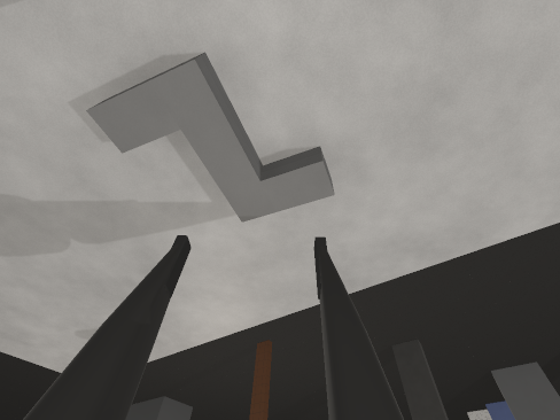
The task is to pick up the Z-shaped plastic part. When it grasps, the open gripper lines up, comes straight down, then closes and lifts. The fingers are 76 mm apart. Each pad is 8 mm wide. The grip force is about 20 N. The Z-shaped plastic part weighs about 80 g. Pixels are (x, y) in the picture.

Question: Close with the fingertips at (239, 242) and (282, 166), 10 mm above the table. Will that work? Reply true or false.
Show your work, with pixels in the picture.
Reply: Way in: a finger hits the Z-shaped plastic part at (289, 176).
Answer: false
